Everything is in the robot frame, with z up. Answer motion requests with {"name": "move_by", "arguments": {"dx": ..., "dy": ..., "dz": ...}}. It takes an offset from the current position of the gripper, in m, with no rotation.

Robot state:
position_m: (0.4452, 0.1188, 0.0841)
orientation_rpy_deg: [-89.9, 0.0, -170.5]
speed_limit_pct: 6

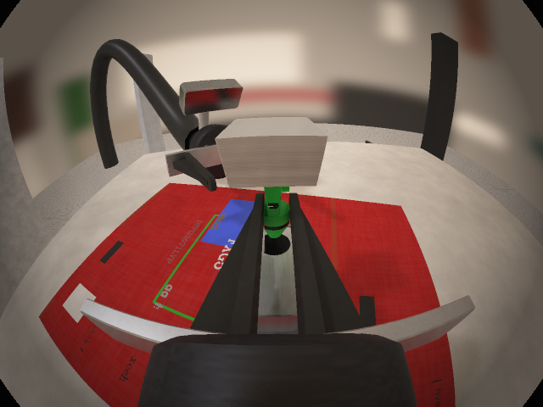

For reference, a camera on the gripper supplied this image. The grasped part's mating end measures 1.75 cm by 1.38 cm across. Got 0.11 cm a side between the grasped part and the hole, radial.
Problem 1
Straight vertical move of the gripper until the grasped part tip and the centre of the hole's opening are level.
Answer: {"name": "move_by", "arguments": {"dx": 0.0000, "dy": 0.0000, "dz": -0.0083}}
